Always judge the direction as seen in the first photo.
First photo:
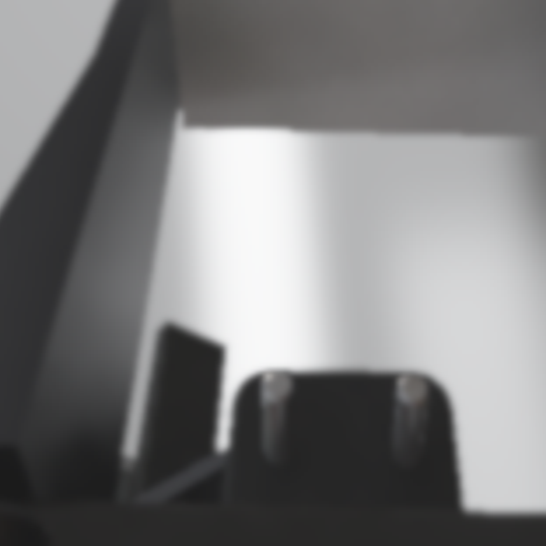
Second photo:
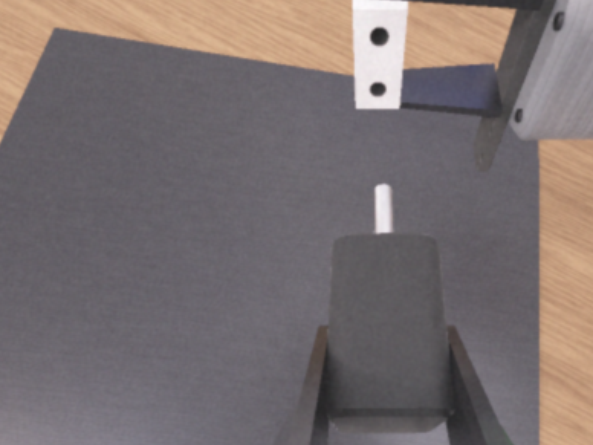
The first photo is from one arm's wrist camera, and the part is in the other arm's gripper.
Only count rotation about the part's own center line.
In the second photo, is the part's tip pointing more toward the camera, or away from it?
Away

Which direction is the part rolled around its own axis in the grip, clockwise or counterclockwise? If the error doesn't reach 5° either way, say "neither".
neither
